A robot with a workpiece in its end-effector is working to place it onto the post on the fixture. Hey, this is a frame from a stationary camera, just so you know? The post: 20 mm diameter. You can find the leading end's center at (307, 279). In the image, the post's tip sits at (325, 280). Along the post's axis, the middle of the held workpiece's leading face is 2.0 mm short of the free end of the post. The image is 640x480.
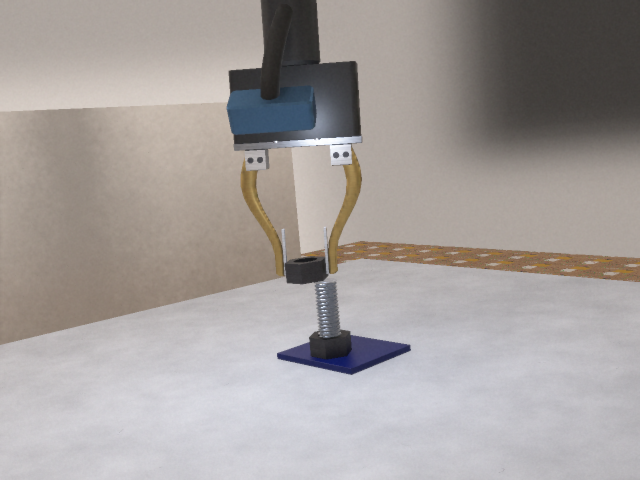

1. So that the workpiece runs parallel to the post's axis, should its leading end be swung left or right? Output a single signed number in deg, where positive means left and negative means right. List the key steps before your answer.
Leading end at (307, 279)
10 mm back along its center line: (306, 268)
If it were straight, that would be at (306, 268)
The difference has a component of 0.4 px left
At about 1.18 px/mm, that's 0.4 / 1.18 = 0.3 mm
Its rear end leans asin(0.3 / 10) = 2° that way, so its leading end points right
Answer: 2
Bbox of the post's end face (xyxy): [314, 277, 335, 282]
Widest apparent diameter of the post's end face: 21 px
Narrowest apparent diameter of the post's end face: 4 px
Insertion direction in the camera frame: [0.08, 0.99, 0.13]
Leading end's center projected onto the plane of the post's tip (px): (308, 282)
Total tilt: 2°
